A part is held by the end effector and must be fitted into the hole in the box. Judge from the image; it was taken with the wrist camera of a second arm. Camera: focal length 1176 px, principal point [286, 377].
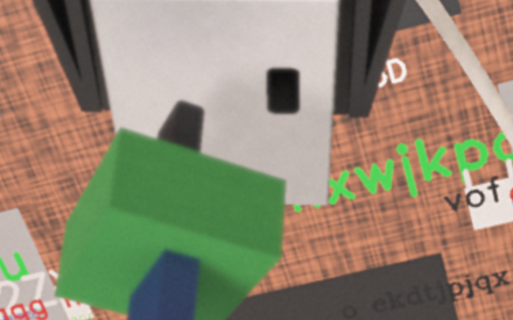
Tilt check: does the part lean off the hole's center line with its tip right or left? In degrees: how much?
right, 1°
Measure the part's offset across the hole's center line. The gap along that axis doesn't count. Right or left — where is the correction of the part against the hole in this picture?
Right
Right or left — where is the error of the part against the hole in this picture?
Left
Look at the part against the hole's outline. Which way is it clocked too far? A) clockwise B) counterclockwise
A
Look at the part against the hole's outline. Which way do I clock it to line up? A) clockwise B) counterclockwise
B
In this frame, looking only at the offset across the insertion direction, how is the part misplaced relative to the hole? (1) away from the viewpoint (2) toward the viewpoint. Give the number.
2
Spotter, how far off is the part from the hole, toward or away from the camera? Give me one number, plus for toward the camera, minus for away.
+2.2 mm
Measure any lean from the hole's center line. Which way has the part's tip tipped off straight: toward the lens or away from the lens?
Toward the lens, by 3°.
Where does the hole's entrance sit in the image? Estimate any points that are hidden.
[283, 91]
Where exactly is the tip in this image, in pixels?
[181, 120]
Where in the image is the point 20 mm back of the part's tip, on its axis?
[163, 277]
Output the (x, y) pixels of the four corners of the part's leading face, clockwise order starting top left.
[178, 97], [206, 107], [183, 142], [156, 133]
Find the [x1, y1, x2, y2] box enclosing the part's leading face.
[156, 97, 206, 142]
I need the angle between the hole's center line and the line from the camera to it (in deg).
47°
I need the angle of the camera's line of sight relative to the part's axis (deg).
52°
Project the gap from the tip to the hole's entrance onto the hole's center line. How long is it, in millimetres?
7.5 mm
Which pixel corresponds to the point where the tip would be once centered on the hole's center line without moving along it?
[281, 141]
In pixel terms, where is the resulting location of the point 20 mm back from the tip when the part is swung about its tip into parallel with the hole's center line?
[167, 271]
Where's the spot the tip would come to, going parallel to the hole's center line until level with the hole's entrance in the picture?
[185, 70]
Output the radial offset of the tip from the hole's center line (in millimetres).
11.4 mm
